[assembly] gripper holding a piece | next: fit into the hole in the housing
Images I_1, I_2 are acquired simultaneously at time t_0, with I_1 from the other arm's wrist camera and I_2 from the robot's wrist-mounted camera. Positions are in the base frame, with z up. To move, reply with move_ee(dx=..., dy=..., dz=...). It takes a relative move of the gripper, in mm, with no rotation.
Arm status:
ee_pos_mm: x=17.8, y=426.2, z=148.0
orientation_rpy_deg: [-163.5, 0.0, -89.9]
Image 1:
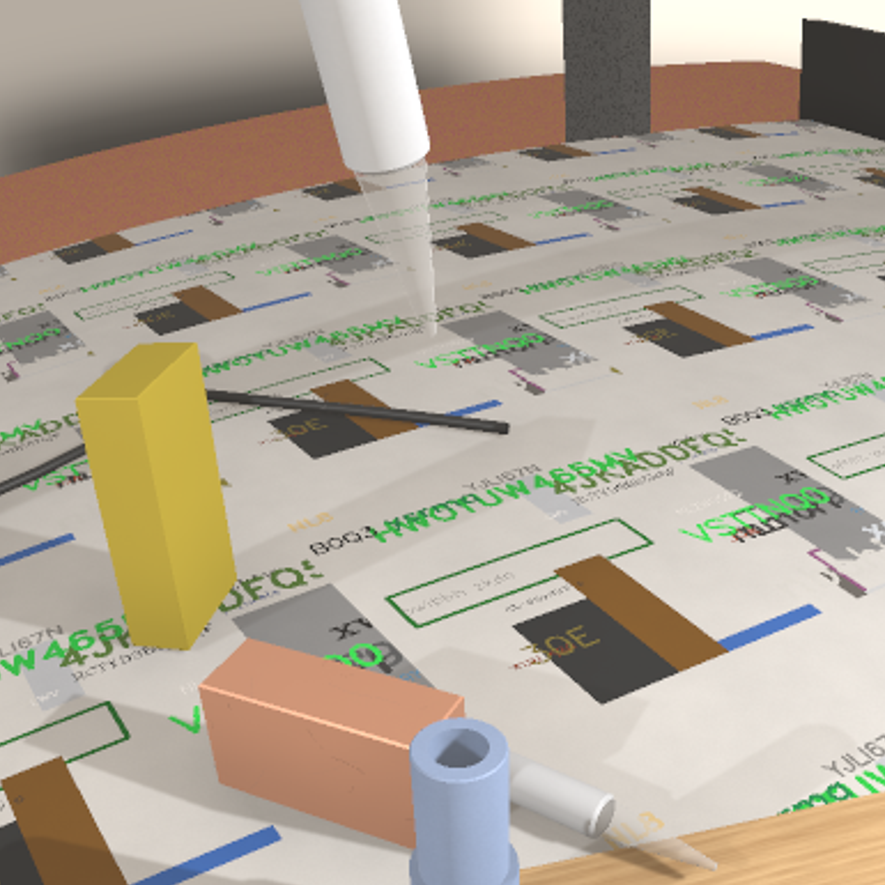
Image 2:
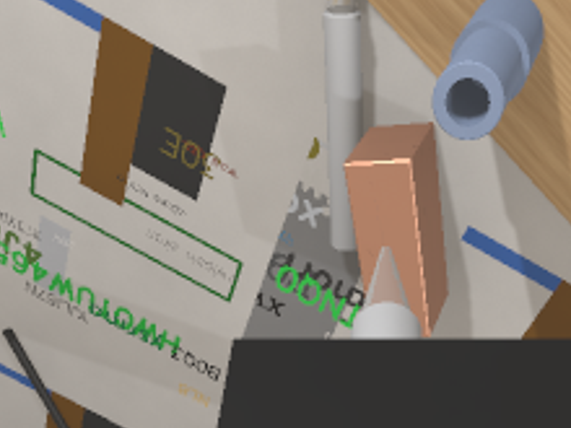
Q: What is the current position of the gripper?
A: x=17.8, y=426.2, z=148.0
